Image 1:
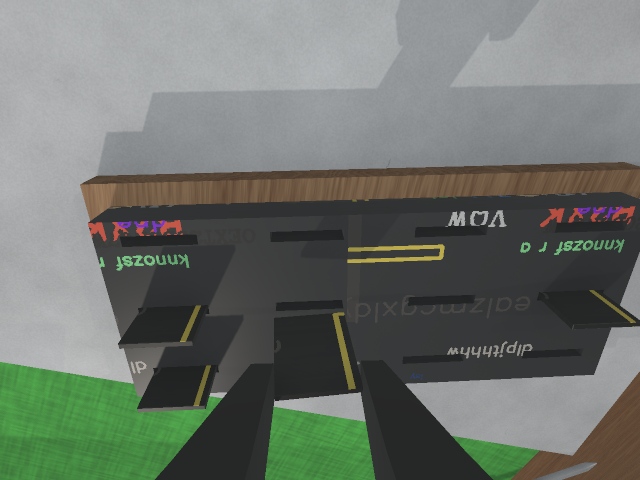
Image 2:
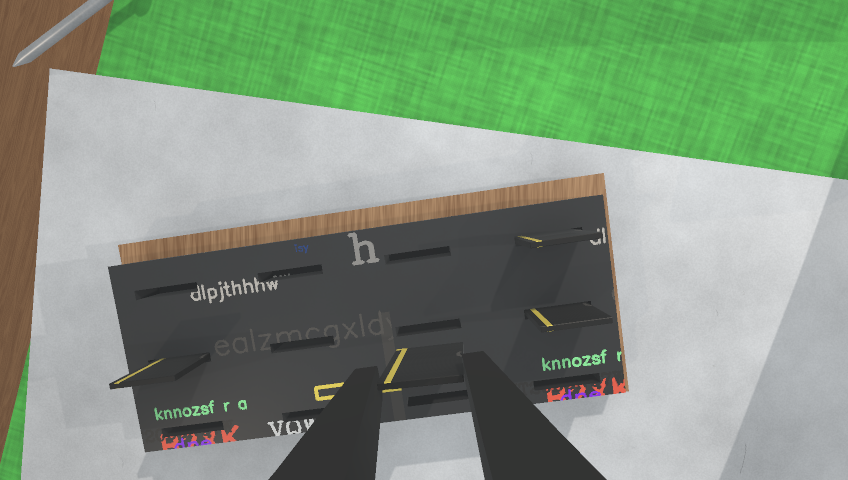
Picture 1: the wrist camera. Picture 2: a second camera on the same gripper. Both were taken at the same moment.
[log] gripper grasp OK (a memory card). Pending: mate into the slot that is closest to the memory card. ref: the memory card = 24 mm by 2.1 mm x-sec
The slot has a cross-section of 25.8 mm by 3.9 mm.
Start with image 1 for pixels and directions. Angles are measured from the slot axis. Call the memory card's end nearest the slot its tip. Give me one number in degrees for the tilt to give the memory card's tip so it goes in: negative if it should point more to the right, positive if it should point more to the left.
-4°

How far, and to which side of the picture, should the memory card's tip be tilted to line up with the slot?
4° to the right

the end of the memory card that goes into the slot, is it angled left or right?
left

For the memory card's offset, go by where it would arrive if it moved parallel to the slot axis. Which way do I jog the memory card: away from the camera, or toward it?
away

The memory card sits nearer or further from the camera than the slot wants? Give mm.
Nearer, 3.8 mm.

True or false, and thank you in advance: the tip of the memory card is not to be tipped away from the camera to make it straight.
False
